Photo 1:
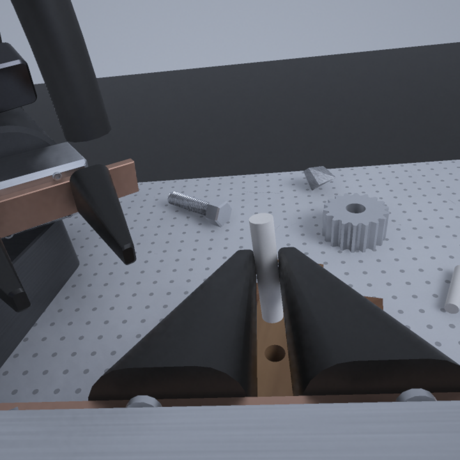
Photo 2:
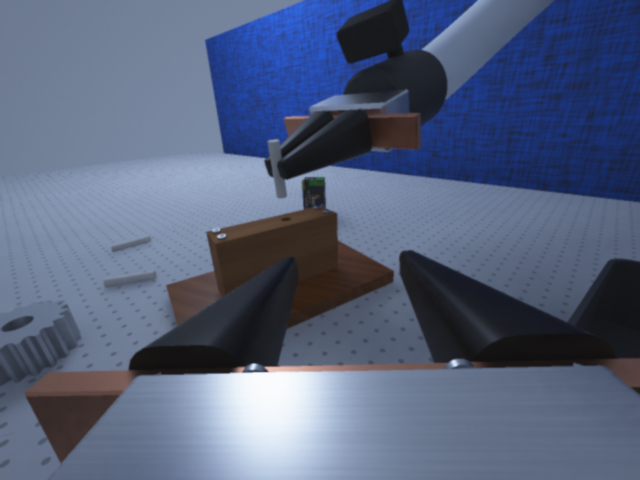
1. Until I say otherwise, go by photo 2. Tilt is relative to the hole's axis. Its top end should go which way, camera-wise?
Away from the camera.
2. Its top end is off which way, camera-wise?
Toward the camera.
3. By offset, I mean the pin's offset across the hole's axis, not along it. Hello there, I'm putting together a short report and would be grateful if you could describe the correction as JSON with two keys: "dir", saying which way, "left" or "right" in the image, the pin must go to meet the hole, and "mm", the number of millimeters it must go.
{"dir": "right", "mm": 1}
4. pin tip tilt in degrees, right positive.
3
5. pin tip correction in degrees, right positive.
-3
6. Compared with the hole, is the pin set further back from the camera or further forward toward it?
Further forward
